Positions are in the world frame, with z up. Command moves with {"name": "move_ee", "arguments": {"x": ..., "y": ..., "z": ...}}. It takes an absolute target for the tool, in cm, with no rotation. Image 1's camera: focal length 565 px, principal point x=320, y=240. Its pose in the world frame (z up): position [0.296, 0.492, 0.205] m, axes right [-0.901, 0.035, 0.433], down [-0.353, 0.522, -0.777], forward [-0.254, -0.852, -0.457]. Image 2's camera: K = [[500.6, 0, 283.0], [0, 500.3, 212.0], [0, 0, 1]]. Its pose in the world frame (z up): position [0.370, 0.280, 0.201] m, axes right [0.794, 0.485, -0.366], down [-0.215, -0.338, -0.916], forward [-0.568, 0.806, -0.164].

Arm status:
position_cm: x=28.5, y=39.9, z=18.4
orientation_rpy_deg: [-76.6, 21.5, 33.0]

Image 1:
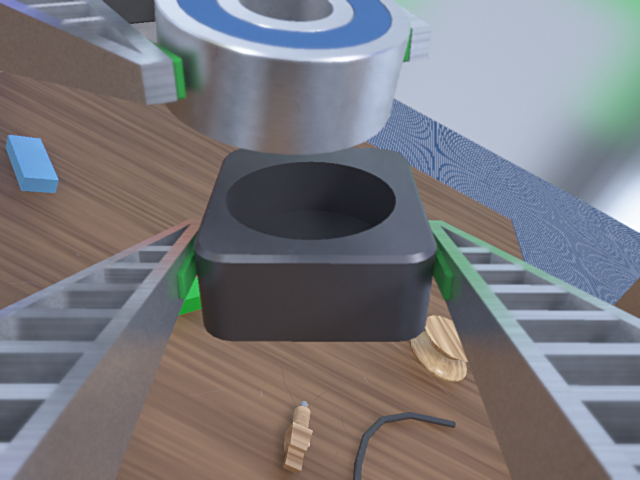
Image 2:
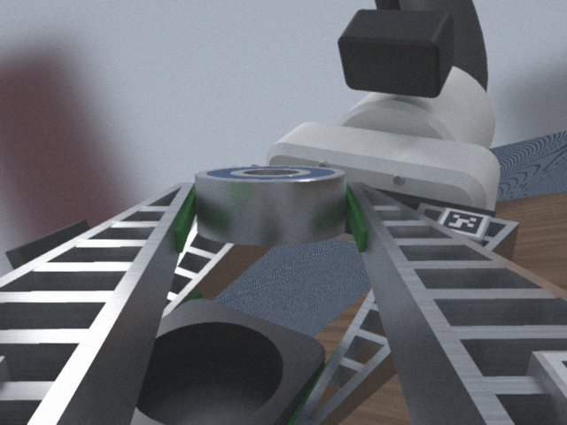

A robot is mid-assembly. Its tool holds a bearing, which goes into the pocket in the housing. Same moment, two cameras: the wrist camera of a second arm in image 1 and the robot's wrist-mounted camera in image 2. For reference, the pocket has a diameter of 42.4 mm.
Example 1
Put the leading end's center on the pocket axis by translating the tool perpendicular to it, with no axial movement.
{"name": "move_ee", "arguments": {"x": 27.9, "y": 37.5, "z": 18.7}}
